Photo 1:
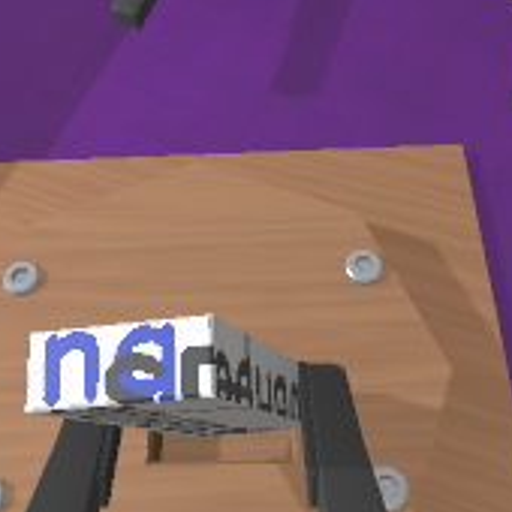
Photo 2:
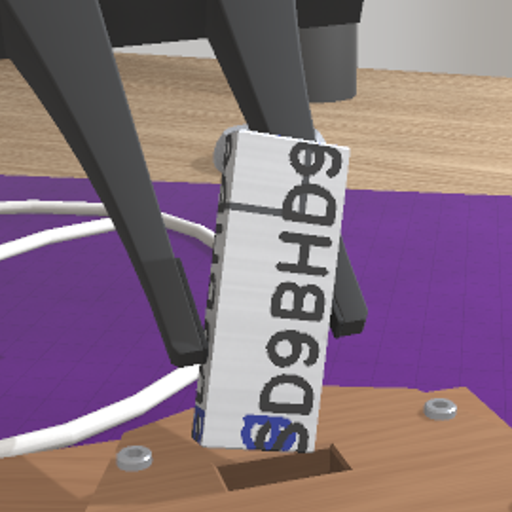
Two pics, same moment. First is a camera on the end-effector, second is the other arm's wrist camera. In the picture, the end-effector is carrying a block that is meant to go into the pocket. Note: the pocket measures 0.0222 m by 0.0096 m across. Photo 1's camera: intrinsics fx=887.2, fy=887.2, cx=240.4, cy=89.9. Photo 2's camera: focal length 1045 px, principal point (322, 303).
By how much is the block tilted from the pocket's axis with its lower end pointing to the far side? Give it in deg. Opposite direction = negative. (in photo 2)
-19

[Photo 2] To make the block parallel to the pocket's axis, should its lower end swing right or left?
right

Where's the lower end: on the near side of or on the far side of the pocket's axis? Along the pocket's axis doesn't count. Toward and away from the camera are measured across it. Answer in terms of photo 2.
near side

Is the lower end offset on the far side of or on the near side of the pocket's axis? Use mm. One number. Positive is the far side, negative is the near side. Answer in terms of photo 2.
-3.0
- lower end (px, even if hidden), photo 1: (256, 405)
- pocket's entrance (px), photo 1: (221, 428)
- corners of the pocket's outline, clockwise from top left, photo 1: (154, 400), (289, 397), (292, 457), (151, 461)
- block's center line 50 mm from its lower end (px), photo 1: (134, 368)
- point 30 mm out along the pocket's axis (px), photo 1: (203, 350)
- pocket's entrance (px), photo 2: (281, 465)
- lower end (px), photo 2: (252, 446)
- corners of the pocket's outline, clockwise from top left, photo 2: (215, 463), (329, 444), (347, 468), (229, 489)
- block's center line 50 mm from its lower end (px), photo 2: (285, 166)
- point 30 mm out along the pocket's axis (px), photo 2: (279, 313)
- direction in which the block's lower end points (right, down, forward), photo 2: [-0.12, 0.99, 0.03]
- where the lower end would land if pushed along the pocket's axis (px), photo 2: (252, 475)
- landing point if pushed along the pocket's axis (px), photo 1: (257, 418)

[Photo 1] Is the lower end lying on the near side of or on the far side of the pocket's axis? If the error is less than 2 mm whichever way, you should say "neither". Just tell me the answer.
neither

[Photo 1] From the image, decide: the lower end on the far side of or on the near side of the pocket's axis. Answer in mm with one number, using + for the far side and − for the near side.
0.4
